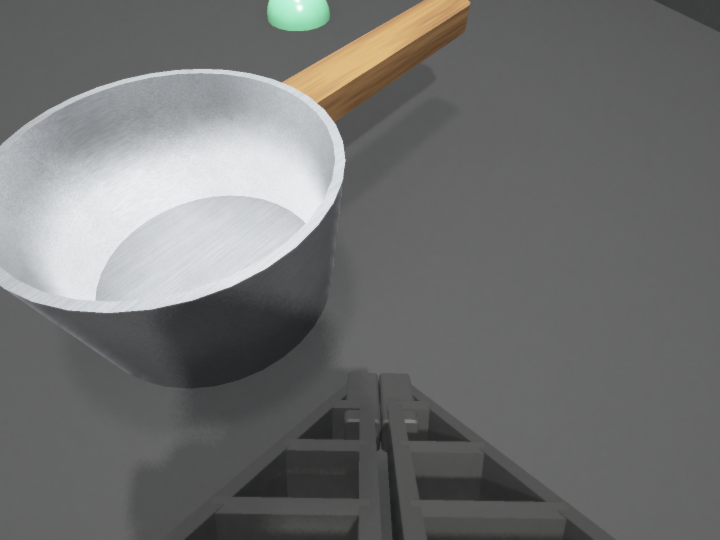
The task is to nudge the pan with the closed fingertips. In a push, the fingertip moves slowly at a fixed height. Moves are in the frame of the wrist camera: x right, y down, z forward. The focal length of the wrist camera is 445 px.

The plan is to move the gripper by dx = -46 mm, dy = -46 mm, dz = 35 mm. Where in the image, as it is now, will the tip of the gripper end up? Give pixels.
(239, 227)

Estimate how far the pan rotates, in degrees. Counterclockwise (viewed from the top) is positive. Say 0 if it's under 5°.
0

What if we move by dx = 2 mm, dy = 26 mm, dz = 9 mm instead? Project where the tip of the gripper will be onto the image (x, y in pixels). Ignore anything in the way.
(385, 467)

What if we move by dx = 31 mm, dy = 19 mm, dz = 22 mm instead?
(473, 427)
